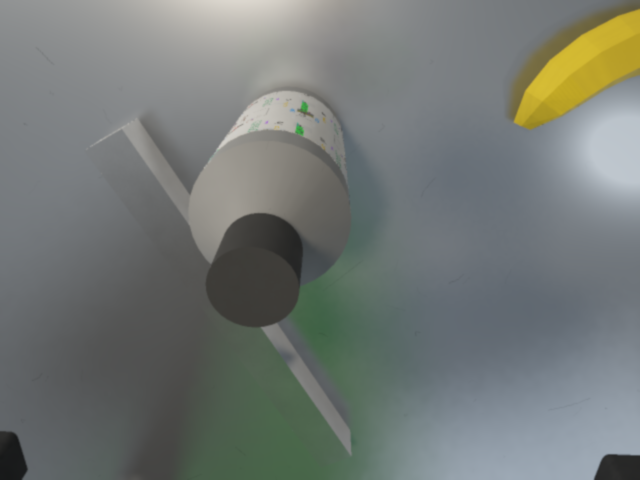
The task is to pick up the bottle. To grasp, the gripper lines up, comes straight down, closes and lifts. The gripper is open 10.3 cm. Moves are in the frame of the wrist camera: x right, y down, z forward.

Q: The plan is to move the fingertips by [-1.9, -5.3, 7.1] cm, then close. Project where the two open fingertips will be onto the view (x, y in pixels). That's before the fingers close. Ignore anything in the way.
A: [95, 194] and [416, 207]

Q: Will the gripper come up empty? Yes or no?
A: Yes
